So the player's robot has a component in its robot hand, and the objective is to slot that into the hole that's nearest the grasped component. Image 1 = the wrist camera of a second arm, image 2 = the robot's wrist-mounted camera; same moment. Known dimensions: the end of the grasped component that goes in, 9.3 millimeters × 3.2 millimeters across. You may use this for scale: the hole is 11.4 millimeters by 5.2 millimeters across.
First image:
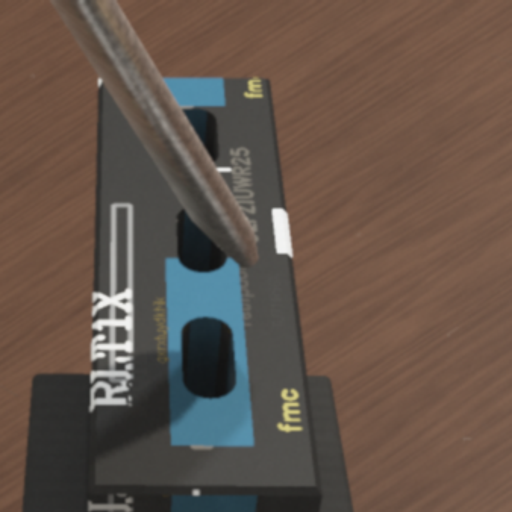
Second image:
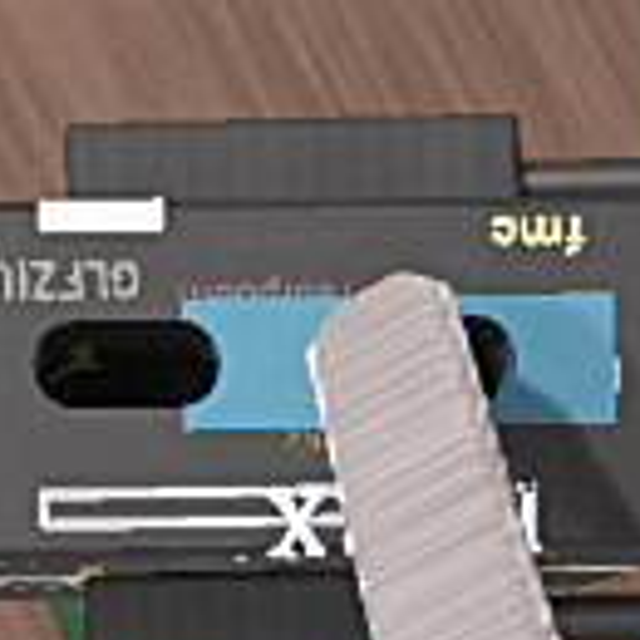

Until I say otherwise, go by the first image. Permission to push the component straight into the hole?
No. Tilt the component's rear end 28° right and 6° to the far side, pivoting on its leading end. Roll it 29° clockwise, as seen from its rear end. Move the component 2.0 mm left and 3.8 mm to the near side. Then push it straight in.
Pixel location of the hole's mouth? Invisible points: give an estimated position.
(208, 356)
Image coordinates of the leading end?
(238, 251)
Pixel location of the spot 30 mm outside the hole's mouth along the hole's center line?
(230, 94)
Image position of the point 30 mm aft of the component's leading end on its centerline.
(84, 3)
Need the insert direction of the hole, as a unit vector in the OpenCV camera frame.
[0.00, 0.66, 0.76]
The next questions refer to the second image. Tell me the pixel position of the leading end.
(373, 303)
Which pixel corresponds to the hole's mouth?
(424, 359)
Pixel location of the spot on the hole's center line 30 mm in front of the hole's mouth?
(460, 312)
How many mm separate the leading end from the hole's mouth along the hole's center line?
10.4 mm
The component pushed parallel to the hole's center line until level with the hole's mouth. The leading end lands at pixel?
(364, 319)
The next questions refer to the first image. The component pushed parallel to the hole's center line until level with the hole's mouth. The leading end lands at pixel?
(230, 331)
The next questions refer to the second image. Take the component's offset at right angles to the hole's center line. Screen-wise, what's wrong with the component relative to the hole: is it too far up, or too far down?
It's too far up on the screen.
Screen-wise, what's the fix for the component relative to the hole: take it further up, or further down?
Take it further down on the screen.
